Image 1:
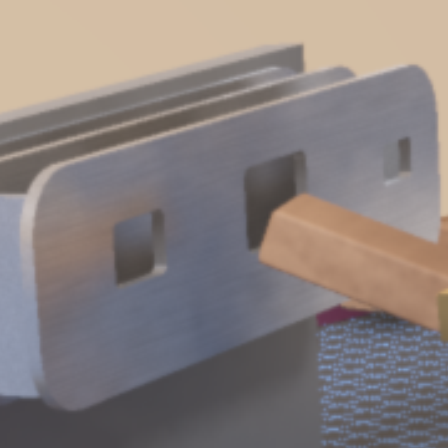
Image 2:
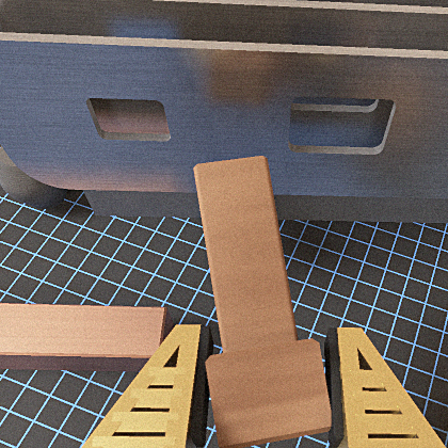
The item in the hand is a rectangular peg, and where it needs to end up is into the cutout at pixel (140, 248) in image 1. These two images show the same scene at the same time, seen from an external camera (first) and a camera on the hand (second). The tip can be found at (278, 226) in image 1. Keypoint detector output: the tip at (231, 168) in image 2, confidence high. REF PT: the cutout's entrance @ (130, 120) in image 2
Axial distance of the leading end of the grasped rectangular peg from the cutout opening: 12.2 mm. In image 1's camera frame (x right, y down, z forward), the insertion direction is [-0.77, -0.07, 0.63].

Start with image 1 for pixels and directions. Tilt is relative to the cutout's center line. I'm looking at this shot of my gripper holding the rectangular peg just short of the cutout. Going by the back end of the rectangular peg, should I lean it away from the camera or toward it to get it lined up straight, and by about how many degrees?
Toward the camera, 15°

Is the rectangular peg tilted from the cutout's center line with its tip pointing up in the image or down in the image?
Up

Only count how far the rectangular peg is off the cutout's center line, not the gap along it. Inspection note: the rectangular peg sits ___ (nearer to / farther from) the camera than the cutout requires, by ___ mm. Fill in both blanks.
Farther from, 21 mm

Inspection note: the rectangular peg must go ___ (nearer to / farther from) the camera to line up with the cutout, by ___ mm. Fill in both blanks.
Nearer to, 21 mm

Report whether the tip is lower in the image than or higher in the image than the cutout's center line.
Higher
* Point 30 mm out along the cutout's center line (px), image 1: (317, 252)
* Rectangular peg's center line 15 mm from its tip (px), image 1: (367, 261)
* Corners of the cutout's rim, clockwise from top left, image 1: (112, 224), (163, 207), (167, 272), (116, 290)
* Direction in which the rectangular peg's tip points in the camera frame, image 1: [-0.85, -0.39, 0.36]
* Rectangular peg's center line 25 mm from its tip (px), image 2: (251, 292)
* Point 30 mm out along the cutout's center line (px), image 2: (106, 239)
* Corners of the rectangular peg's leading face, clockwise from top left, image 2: (196, 164), (263, 155), (262, 171), (201, 179)
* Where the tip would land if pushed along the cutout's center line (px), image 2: (233, 124)
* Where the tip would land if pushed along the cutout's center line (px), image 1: (209, 225)

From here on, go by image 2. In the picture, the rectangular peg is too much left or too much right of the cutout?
Too much right

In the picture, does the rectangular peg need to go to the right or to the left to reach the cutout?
It needs to go to the left.
